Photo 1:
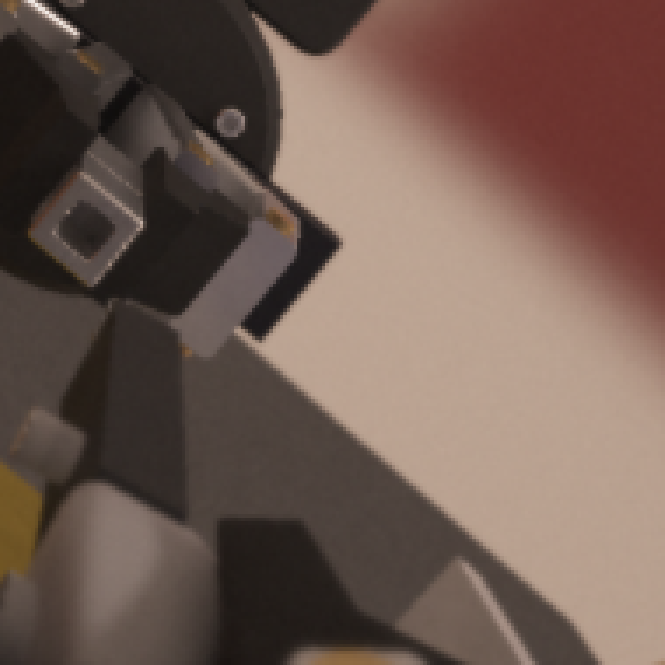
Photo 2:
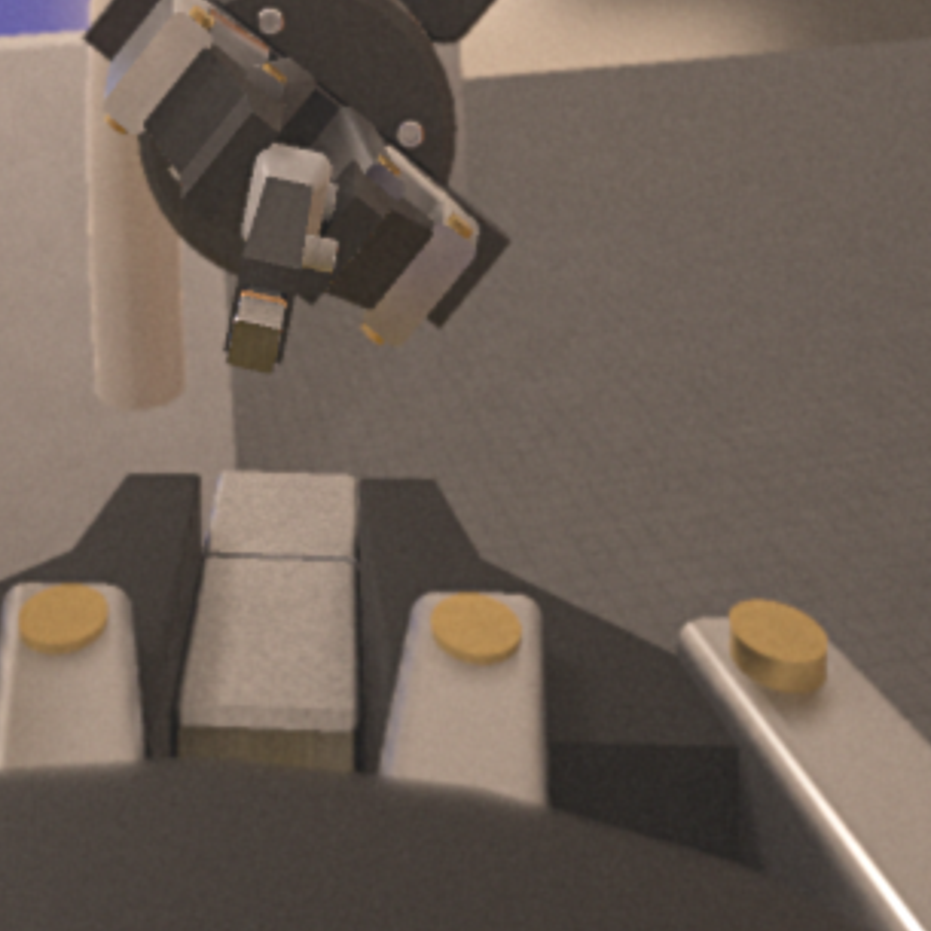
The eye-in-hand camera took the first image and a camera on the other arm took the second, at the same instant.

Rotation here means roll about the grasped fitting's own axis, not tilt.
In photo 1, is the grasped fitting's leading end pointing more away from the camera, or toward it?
away
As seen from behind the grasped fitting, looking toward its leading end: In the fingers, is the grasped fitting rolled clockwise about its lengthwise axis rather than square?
yes
